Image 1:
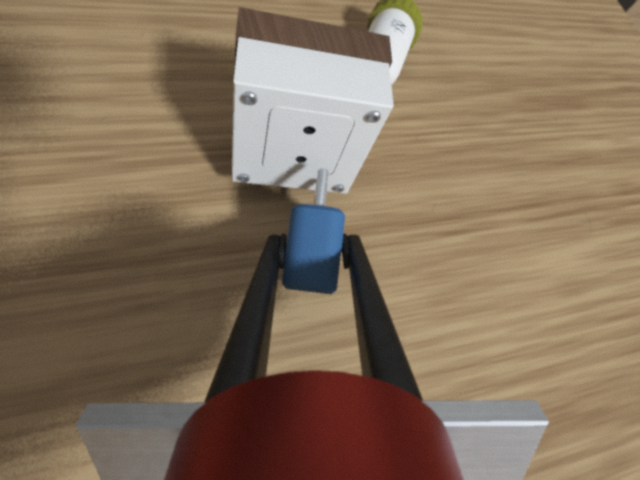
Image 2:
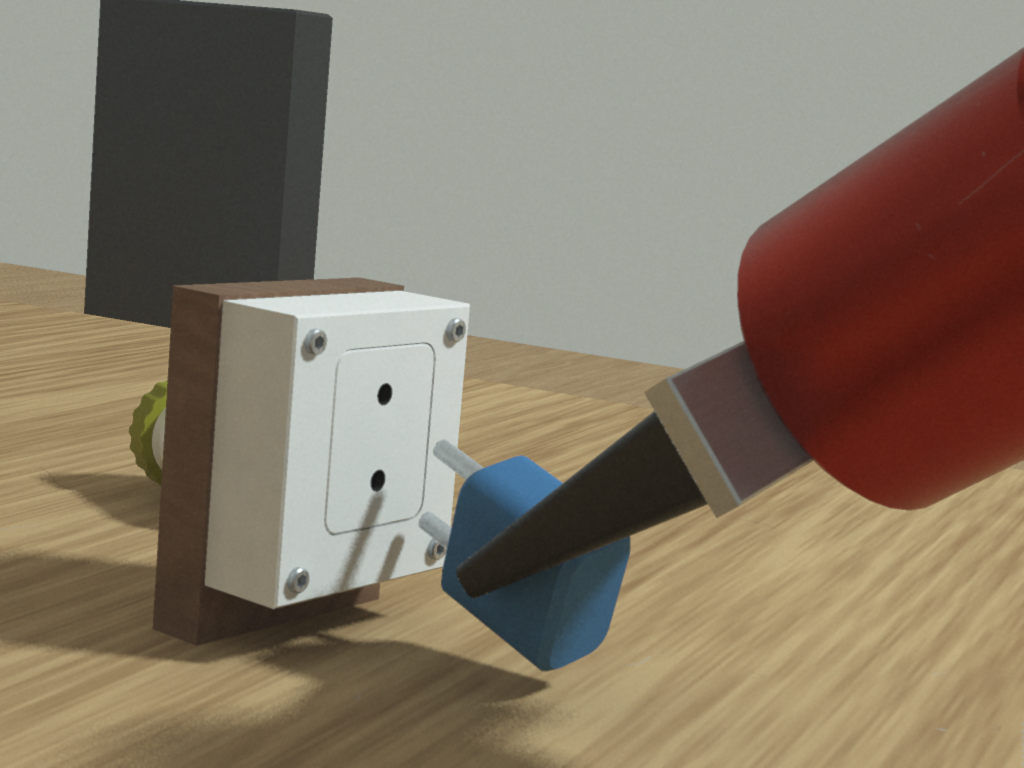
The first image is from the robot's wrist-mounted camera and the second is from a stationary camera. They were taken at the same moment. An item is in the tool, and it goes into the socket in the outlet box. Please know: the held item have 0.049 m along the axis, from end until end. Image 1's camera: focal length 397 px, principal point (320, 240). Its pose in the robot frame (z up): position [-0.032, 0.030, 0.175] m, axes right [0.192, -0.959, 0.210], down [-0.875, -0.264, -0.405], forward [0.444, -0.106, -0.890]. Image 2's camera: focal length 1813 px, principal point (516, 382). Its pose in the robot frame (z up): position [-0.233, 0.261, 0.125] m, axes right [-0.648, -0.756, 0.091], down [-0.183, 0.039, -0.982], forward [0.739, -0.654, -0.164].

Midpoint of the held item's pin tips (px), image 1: (323, 176)
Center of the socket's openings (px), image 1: (305, 145)
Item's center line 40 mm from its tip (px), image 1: (312, 269)
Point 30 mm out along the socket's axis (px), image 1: (304, 210)
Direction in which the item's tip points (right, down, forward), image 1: [0.12, -0.99, 0.12]
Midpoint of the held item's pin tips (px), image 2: (431, 483)
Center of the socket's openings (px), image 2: (381, 437)
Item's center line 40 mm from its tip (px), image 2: (559, 581)
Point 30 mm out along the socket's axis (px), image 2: (490, 465)
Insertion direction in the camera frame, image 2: [-0.79, -0.17, 0.59]
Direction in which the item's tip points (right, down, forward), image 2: [-0.68, -0.48, 0.55]
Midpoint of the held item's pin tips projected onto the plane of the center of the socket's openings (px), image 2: (407, 476)
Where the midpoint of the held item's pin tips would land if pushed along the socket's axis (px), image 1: (323, 162)
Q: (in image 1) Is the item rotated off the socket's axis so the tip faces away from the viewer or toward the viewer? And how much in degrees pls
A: Toward, 17.4 deg
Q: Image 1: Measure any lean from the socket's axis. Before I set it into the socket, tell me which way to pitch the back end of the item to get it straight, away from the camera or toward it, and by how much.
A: Toward the camera by 17.4°
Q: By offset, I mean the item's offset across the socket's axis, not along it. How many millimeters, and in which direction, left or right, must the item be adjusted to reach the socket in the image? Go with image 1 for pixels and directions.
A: 7.6 mm, left
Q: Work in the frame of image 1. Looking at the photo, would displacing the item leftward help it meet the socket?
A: Yes
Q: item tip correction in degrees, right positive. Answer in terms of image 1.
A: -6.9
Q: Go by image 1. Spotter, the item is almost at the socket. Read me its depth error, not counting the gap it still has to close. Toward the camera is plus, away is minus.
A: -11.6 mm
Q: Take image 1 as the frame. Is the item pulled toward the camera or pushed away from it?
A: pushed
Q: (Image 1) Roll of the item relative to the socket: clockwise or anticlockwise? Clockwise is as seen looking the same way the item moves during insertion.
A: Anticlockwise
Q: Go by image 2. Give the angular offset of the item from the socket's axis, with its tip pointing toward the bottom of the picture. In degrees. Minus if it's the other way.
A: -18.6
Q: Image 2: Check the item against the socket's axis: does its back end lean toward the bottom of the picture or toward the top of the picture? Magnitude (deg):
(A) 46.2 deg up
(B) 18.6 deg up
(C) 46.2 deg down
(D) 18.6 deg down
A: D
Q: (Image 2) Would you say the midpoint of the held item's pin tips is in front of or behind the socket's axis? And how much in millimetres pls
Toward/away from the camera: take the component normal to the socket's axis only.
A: Behind, 12.0 mm
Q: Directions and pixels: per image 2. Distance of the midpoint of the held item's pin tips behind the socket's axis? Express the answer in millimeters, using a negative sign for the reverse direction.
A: 12.0
